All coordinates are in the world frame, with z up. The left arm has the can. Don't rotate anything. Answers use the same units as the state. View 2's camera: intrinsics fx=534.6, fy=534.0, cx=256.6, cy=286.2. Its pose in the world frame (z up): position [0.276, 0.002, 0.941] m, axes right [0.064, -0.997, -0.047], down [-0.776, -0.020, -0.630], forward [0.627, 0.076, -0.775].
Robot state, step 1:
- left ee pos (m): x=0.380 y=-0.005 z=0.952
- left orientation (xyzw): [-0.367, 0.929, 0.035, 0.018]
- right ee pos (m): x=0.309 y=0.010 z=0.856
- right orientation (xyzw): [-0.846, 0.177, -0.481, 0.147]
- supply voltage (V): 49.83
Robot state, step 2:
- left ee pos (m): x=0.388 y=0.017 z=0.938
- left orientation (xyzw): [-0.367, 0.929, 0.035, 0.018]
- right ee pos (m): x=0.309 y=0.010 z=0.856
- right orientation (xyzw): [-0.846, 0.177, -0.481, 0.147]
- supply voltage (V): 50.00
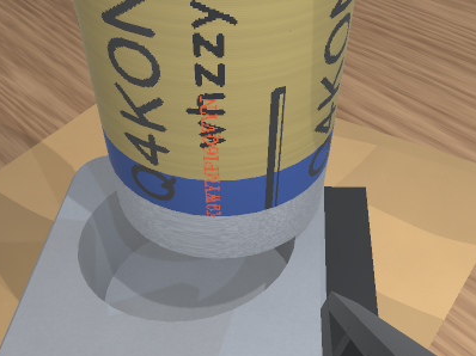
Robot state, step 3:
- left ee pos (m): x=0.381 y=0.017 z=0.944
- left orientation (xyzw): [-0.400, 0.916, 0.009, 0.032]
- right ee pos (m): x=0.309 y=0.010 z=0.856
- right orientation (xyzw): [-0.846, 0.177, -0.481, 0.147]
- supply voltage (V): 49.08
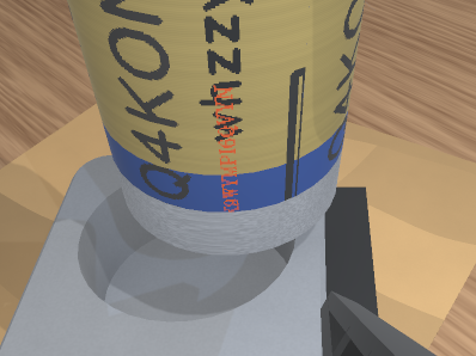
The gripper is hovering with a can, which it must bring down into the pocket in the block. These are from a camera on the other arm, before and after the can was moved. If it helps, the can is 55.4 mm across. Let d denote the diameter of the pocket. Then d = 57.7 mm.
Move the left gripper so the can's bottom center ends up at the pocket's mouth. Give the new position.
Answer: x=0.370 y=0.028 z=0.934
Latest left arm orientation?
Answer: [-0.400, 0.916, 0.009, 0.032]
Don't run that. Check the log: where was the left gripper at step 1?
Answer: x=0.380 y=-0.005 z=0.952
